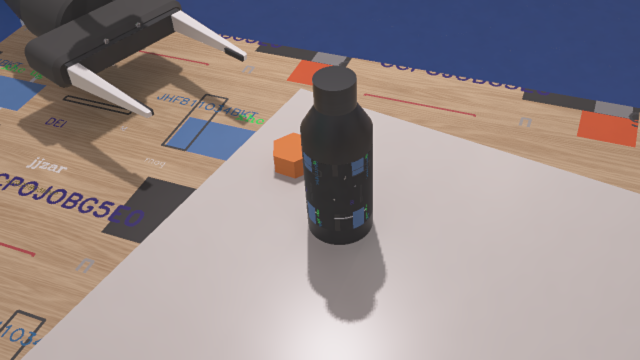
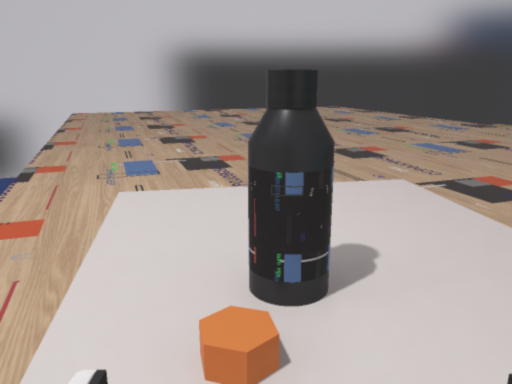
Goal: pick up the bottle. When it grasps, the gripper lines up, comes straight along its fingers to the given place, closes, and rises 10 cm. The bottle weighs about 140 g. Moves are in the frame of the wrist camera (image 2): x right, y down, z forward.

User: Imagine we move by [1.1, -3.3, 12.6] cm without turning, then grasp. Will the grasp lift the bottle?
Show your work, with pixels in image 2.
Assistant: Open fingertips: [210, 213] and [387, 213]
Their height above the table: 5.4 cm
Way in: clear.
The fingers overlap it by 0.2 cm from their tips.
They only catch its edge, so the first finger pushes it aside.
Answer: No

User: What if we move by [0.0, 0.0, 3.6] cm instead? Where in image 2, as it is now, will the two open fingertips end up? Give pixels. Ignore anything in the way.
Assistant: [146, 329] and [440, 331]
